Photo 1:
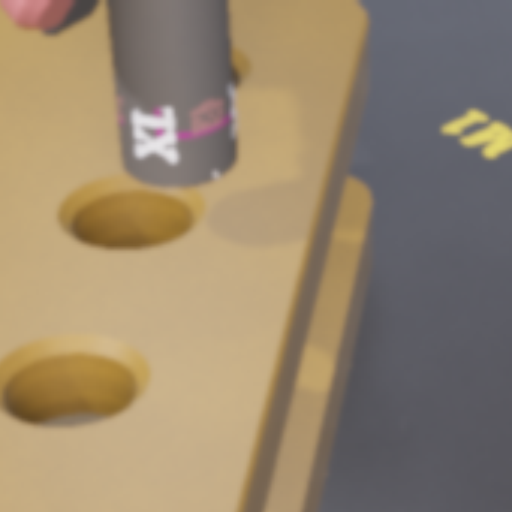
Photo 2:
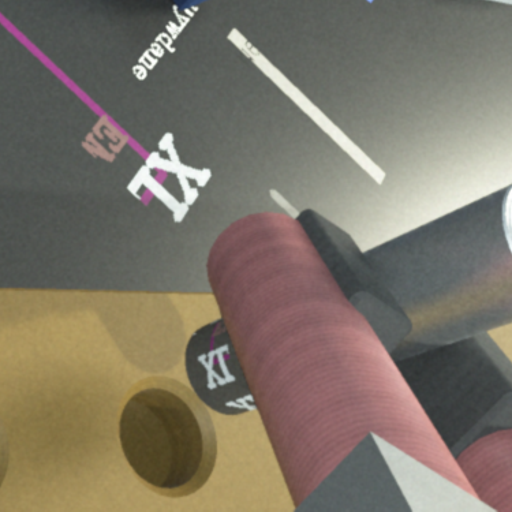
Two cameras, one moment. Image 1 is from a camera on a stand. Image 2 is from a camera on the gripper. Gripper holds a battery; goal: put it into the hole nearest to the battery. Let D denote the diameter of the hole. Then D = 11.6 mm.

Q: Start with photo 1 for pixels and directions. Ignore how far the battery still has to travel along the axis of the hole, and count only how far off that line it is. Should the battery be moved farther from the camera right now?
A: Yes
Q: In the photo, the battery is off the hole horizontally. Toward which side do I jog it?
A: The left side
